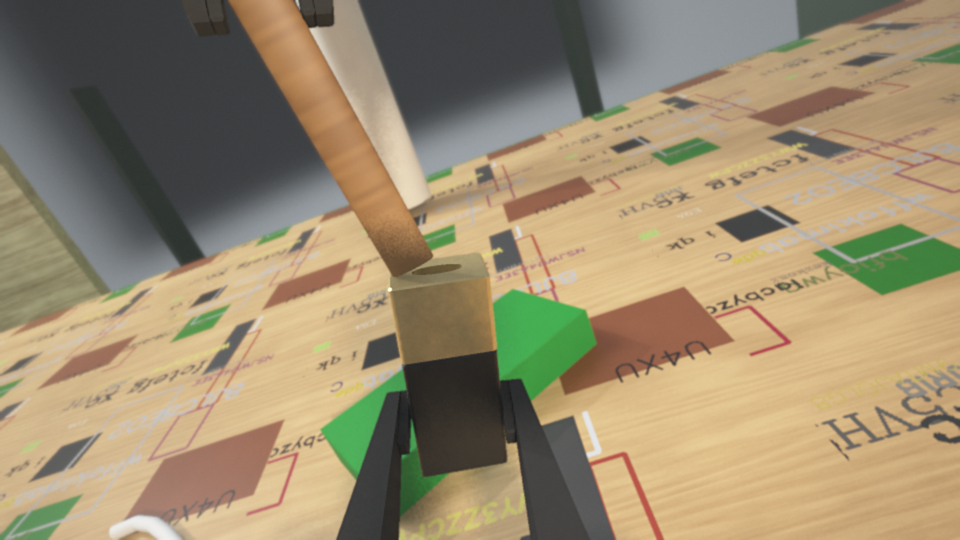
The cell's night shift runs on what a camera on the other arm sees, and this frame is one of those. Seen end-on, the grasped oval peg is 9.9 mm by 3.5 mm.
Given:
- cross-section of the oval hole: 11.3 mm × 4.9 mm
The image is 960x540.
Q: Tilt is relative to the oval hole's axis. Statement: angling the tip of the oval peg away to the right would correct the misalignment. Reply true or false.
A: false

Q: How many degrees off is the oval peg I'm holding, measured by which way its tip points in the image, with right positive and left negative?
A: 20°

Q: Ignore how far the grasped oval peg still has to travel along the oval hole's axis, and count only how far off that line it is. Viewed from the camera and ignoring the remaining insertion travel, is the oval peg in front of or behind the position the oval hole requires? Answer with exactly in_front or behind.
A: in_front

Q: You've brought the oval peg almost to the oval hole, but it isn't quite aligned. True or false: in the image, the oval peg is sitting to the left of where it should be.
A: True

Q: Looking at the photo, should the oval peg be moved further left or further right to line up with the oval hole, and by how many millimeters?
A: Further right, 5 mm

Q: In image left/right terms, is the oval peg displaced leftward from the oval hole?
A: Yes
